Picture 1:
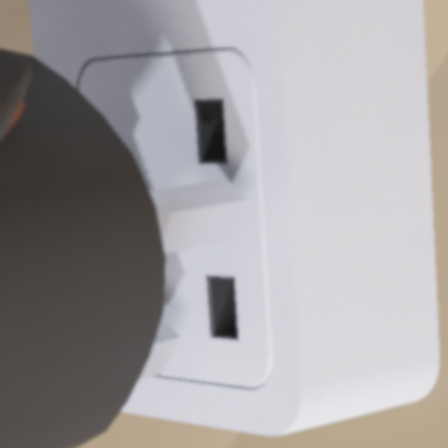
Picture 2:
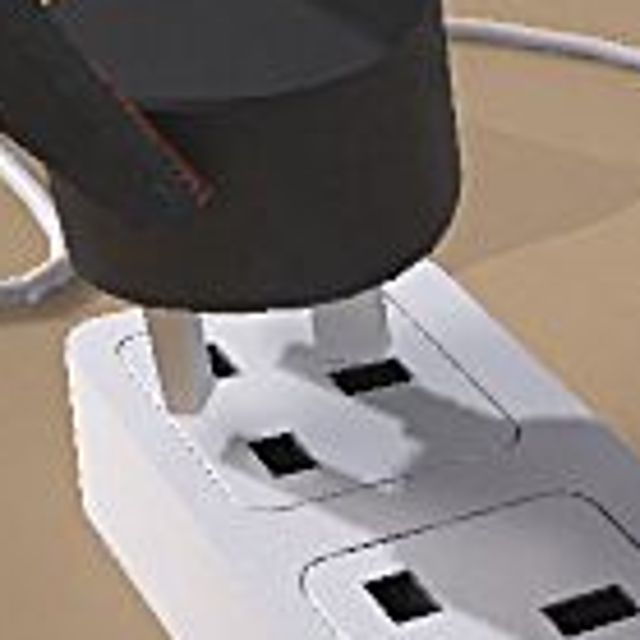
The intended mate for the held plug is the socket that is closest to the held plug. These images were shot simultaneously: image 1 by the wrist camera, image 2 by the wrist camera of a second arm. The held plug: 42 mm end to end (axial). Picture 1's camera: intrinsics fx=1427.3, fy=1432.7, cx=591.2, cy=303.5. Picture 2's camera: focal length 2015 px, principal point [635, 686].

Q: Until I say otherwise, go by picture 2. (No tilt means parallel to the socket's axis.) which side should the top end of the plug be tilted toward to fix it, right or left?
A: right

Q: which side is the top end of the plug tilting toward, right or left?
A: left

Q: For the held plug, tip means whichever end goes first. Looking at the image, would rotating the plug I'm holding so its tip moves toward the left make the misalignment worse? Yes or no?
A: No

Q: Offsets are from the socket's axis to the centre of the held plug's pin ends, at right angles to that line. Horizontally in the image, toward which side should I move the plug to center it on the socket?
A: The right.

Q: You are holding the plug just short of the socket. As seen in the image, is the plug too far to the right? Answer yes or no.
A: No

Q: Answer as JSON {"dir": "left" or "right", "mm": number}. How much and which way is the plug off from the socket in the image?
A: {"dir": "left", "mm": 2.6}

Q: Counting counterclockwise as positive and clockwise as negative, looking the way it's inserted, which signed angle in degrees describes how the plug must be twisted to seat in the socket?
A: 39°

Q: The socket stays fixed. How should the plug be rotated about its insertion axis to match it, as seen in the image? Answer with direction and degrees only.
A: counterclockwise 39 degrees

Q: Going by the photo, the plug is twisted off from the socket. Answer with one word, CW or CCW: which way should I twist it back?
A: CCW
